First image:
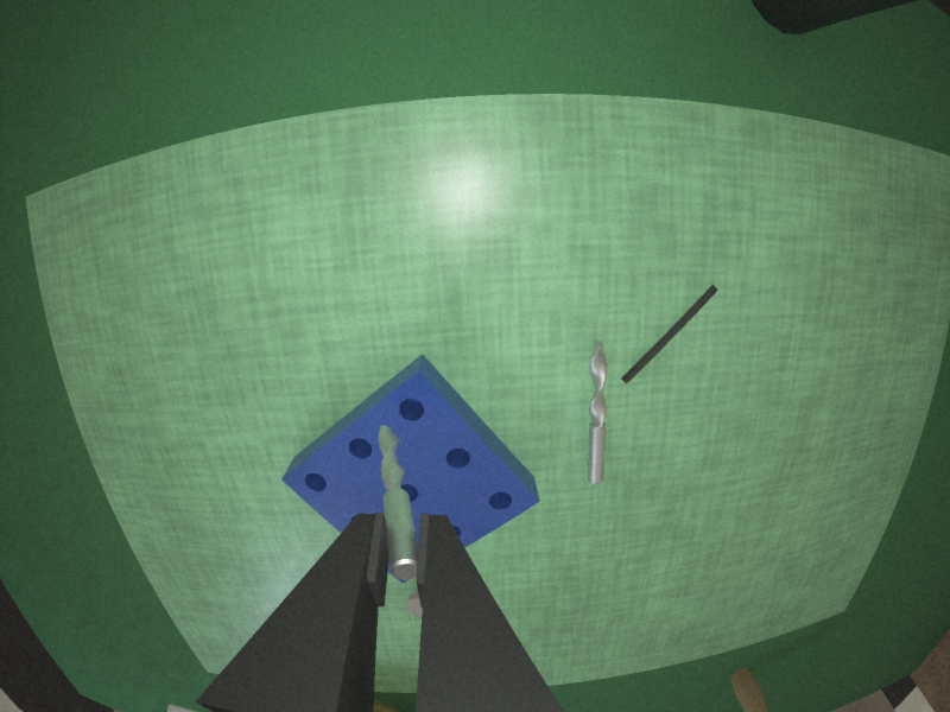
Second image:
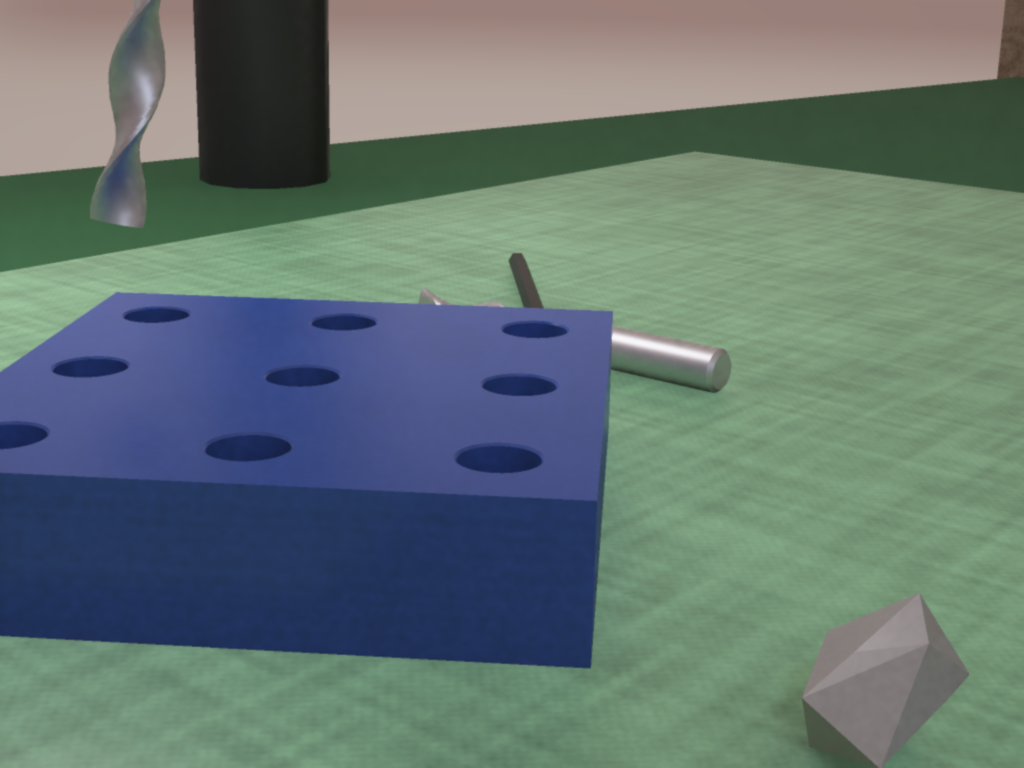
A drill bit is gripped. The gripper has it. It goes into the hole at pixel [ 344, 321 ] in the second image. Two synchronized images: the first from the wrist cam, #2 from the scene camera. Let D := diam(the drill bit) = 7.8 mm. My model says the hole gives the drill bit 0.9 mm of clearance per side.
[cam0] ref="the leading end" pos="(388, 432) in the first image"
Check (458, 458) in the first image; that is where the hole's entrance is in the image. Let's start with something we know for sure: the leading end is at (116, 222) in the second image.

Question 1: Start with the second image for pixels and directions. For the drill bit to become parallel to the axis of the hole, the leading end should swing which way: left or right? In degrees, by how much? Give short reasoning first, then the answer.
Leading end at (116, 222)
30 mm back along its center line: (145, 12)
If it were straight, that would be at (104, 8)
The difference has a component of 40.2 px right
At about 7.38 px/mm, that's 40.2 / 7.38 = 5.4 mm
Its back end leans asin(5.4 / 30) = 10° that way, so its leading end points left
Answer: right, 10°
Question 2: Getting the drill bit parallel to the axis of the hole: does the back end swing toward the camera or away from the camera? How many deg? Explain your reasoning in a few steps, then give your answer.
If it were straight, the drill bit would be seen about 79° from end-on
It's seen about 83° from end-on
Its back end leans 83 - 79 = 4° away from the camera, so its leading end points toward the camera
Answer: toward, 4°
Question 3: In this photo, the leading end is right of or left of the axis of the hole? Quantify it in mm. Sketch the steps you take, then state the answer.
Leading end at (116, 222), hole at (344, 321)
Gap along the axis ≈ 15.1 mm
Pushed straight in, it lands at (122, 324)
Its miss has a component of 221.7 px left
Scale that way ≈ 6.86 px/mm
Offset = 221.7 / 6.86 = 32.3 mm
Answer: left, 32.3 mm
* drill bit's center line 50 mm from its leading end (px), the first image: (399, 524)
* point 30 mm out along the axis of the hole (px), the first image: (457, 502)
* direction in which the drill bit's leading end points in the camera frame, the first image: [-0.21, -0.38, 0.90]
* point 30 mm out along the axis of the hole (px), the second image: (341, 119)
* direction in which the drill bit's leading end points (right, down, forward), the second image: [-0.18, 0.97, 0.18]
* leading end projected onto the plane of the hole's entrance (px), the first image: (393, 413)
